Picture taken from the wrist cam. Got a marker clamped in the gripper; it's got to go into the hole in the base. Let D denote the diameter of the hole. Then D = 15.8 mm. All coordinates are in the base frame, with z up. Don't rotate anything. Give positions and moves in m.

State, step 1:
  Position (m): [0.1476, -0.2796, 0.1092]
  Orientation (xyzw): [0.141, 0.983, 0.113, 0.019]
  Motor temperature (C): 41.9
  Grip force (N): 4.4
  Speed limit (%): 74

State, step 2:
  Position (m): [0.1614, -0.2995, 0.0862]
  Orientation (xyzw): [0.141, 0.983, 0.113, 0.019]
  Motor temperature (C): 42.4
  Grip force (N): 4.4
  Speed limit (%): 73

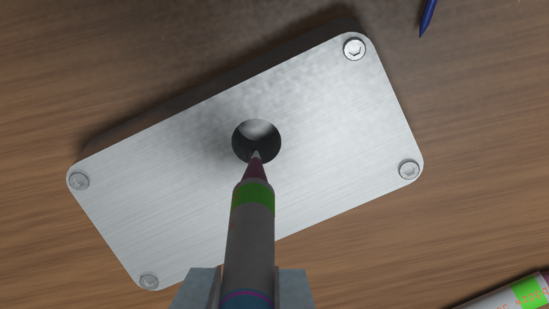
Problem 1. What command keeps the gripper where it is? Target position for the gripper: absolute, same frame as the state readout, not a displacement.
[0.1614, -0.2995, 0.0862]
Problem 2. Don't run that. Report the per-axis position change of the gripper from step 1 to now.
[0.0138, -0.0199, -0.0230]
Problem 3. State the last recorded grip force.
4.4 N
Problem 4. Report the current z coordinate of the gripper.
0.0862 m
